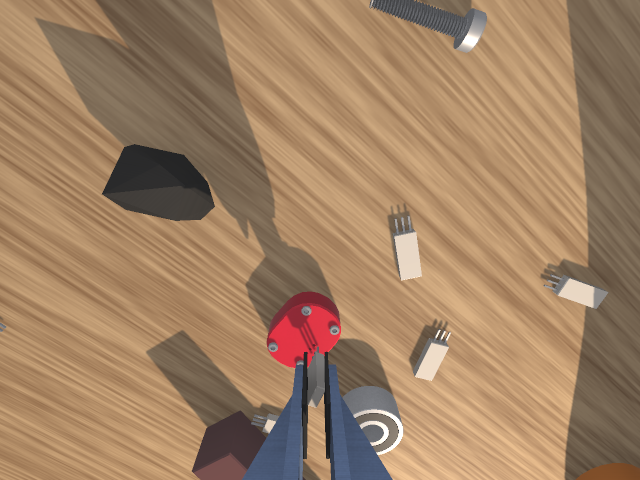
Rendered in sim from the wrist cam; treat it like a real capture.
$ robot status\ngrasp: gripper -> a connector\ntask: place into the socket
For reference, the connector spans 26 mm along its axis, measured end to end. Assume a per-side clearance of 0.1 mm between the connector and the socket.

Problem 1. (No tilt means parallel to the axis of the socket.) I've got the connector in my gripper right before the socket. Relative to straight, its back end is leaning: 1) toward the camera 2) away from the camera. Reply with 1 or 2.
1
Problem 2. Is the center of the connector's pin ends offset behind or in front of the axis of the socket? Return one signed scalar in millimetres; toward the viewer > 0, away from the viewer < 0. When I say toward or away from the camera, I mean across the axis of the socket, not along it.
-1.0
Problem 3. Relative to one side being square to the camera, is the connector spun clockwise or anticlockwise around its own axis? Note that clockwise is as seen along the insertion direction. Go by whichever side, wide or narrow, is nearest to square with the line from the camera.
clockwise
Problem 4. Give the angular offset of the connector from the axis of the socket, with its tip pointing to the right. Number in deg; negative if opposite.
-1
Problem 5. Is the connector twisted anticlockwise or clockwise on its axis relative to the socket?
anticlockwise
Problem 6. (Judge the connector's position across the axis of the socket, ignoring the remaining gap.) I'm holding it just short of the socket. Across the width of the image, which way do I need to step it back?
To the left.
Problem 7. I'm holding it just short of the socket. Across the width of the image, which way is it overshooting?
To the right.
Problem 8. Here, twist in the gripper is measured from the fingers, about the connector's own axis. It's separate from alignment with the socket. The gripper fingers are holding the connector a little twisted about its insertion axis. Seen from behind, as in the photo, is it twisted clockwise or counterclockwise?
Clockwise
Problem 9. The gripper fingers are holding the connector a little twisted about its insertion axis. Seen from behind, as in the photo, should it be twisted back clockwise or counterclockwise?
Counterclockwise
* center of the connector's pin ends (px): (315, 352)
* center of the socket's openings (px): (310, 349)
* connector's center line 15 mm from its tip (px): (316, 375)
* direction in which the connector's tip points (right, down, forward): [-0.03, -0.28, 0.96]
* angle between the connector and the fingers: 4°
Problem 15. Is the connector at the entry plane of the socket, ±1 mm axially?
yes
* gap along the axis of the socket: 0.5 mm
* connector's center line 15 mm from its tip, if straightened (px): (315, 378)
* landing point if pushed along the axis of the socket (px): (315, 351)
